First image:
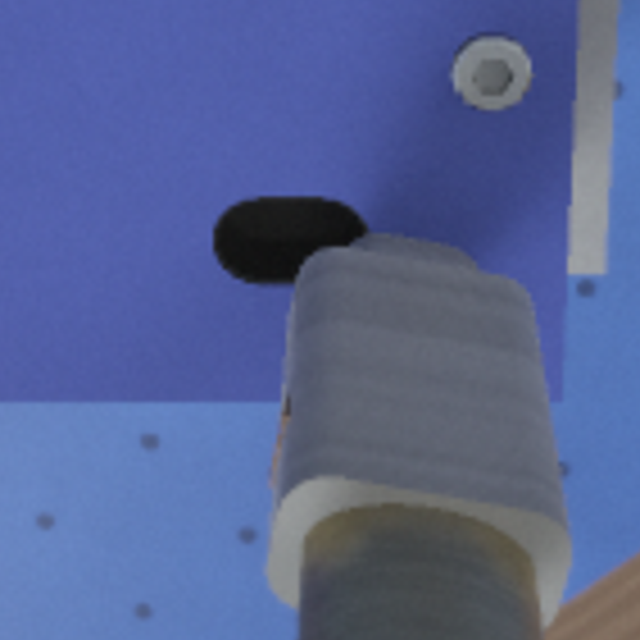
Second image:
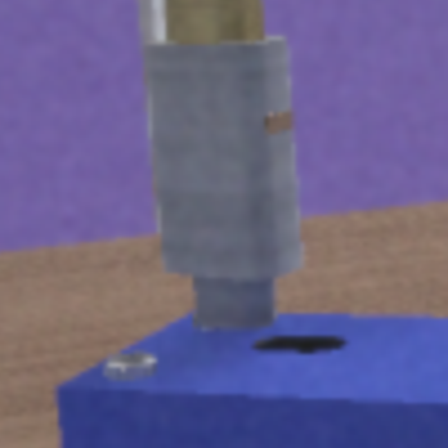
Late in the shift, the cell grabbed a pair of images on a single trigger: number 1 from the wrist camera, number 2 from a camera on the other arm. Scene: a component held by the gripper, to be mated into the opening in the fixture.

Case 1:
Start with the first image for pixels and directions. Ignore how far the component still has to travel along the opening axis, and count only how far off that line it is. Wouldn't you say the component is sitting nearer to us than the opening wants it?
No
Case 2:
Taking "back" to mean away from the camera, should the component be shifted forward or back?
forward
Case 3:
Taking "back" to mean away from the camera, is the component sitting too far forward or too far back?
too far back
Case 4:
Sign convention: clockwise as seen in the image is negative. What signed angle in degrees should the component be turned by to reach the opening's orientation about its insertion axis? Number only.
12
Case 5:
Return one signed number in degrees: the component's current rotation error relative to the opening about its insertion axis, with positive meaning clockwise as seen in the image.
12
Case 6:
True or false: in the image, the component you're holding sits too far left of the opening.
False
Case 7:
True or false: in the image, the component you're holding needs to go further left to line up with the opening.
True
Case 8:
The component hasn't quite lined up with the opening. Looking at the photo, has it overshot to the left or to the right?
It has overshot to the right.
